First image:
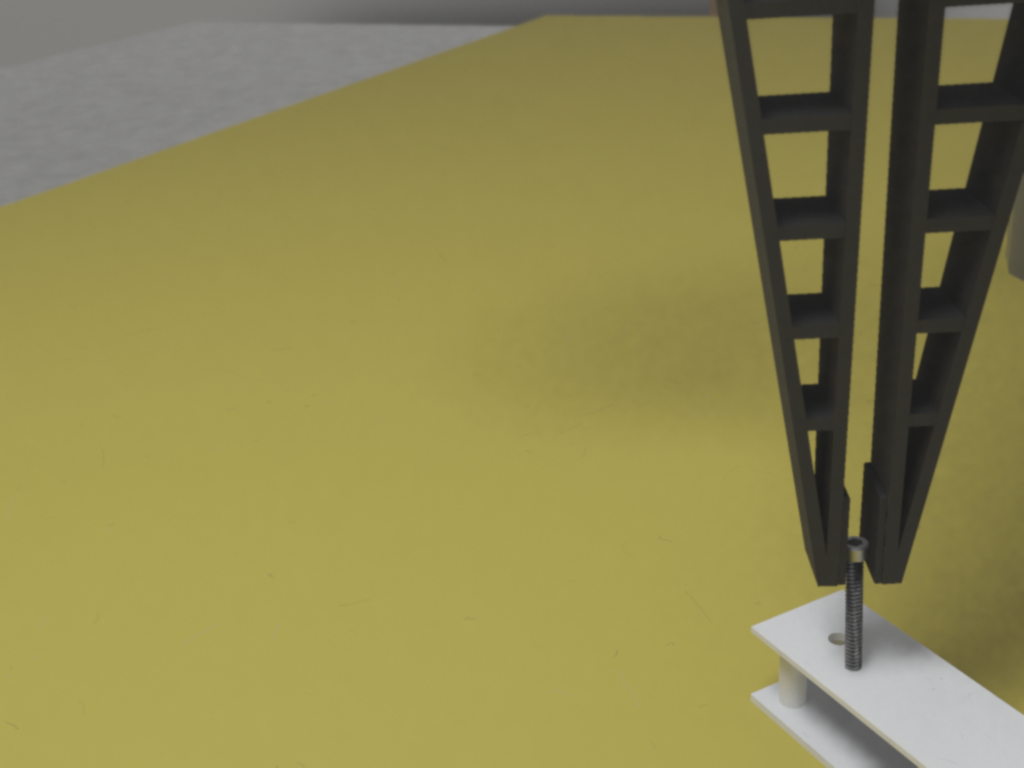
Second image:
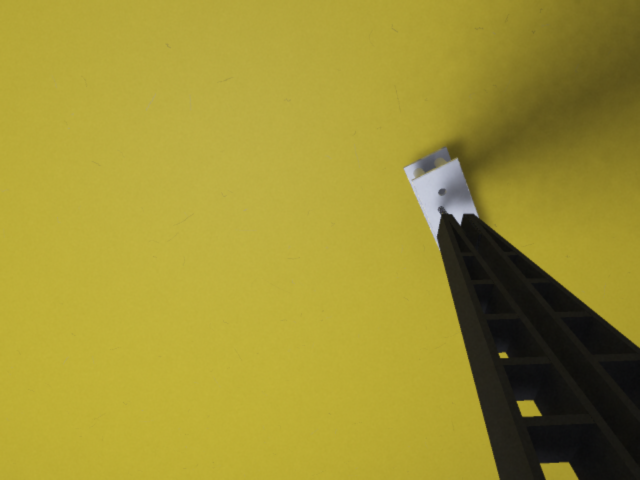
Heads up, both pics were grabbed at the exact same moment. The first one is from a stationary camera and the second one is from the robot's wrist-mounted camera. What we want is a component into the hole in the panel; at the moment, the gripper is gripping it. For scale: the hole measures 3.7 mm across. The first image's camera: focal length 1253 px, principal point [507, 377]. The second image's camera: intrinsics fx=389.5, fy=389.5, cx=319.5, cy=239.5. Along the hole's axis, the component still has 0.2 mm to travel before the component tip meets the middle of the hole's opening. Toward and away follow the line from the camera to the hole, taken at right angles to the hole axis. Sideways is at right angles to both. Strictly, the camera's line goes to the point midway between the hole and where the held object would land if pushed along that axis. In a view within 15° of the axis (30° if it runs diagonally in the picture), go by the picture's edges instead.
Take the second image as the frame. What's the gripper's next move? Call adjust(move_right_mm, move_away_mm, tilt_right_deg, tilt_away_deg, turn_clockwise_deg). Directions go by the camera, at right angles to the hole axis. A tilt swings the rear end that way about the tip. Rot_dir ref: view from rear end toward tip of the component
adjust(4.9, -6.8, 0, 2, 0)
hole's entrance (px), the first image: [838, 639]
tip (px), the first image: [853, 667]
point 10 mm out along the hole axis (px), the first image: [840, 591]
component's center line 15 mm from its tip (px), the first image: [854, 592]
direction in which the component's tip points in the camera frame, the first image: [0.09, 0.92, 0.38]
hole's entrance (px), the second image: [442, 192]
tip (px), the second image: [440, 208]
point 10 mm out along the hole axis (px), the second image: [449, 201]
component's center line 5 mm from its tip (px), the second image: [443, 213]
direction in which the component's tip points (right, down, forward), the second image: [-0.03, -0.49, 0.87]
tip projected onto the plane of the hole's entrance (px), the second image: [440, 208]
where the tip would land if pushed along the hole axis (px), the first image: [853, 668]

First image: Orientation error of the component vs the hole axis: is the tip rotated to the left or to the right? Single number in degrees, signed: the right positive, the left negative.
1
